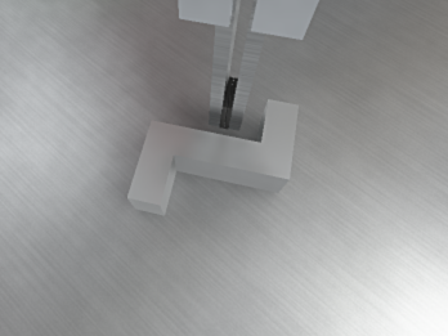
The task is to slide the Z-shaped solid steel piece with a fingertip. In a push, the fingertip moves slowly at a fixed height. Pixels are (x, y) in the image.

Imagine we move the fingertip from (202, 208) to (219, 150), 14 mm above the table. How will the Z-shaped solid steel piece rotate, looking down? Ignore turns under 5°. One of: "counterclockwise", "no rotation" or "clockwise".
no rotation
